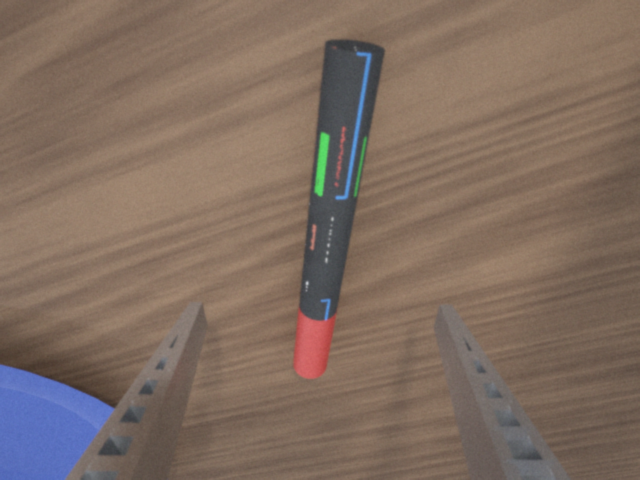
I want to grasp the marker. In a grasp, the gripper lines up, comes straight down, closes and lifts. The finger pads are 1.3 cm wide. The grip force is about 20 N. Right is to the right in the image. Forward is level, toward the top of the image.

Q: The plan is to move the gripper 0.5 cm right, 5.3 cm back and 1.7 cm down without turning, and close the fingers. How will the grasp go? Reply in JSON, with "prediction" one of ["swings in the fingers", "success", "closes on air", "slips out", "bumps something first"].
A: {"prediction": "success"}

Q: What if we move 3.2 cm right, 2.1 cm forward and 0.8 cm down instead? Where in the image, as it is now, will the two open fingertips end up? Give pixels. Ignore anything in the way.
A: (291, 258) and (533, 261)
